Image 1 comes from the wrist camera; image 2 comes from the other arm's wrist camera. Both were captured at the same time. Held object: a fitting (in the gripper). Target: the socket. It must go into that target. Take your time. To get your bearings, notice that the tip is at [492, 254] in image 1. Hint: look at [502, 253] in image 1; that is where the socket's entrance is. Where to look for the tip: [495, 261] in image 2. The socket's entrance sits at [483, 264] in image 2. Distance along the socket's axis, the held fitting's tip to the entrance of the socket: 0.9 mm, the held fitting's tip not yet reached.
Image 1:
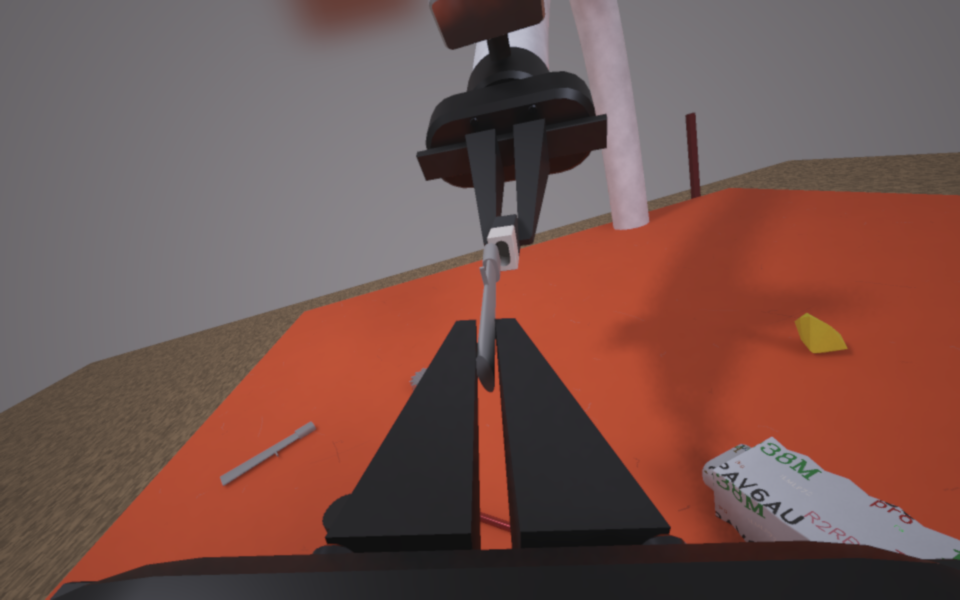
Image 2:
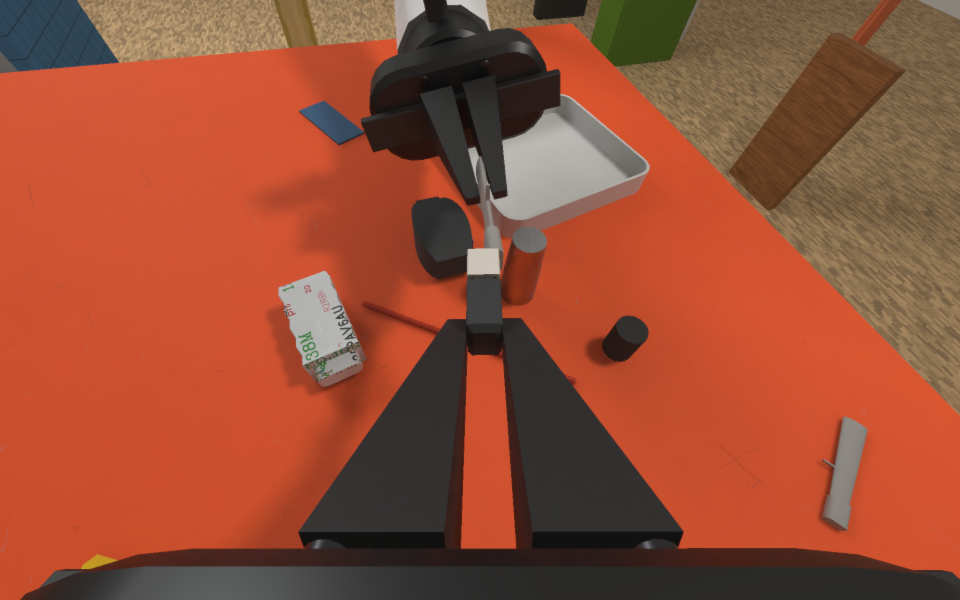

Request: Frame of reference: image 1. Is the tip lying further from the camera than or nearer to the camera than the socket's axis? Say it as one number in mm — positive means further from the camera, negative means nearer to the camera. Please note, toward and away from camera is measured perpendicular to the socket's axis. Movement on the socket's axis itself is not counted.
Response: 1
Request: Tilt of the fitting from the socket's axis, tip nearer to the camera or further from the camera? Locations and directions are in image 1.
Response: Nearer
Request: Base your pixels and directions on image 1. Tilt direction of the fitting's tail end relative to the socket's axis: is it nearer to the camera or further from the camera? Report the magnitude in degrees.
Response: Further, 5°
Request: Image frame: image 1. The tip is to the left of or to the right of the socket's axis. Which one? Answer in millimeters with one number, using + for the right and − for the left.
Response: -4
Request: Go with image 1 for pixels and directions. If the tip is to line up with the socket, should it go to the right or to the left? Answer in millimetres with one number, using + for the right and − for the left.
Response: 4
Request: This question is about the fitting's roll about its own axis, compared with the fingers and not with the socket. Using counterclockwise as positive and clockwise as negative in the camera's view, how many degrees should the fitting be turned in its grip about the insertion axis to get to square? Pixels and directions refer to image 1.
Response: -11°
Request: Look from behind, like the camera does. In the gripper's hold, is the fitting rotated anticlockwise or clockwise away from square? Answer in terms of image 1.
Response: It's rotated anticlockwise by 11 degrees.
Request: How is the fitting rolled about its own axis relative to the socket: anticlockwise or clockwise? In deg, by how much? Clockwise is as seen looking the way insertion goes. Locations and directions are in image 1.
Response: Anticlockwise, 2°
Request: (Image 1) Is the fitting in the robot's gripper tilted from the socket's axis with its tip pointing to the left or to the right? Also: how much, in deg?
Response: Left, 6°
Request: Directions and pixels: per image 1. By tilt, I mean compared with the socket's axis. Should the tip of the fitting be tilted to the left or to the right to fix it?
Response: The tip should be tilted to the right.
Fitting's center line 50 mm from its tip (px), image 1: [488, 327]
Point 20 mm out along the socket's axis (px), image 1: [497, 272]
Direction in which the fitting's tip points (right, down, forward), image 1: [0.07, -0.56, 0.83]
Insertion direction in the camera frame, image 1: [0.16, -0.46, 0.87]
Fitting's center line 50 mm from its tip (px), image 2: [483, 191]
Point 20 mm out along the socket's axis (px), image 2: [482, 227]
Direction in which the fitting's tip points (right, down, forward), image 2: [0.06, 0.70, -0.71]
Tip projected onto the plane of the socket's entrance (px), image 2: [495, 263]
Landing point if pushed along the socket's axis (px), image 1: [492, 254]
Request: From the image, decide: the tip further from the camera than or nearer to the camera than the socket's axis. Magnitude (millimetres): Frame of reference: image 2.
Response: 0 mm
